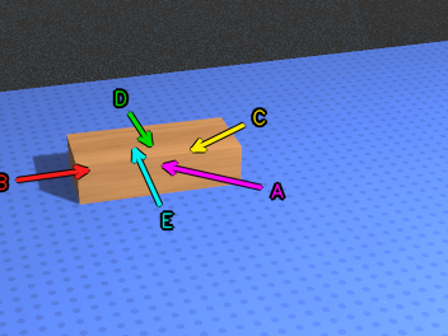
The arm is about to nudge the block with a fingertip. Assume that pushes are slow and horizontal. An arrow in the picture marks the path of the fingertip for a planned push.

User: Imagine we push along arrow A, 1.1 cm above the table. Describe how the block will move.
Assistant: It slides, and turns counterclockwise by about 15° (seen from above).
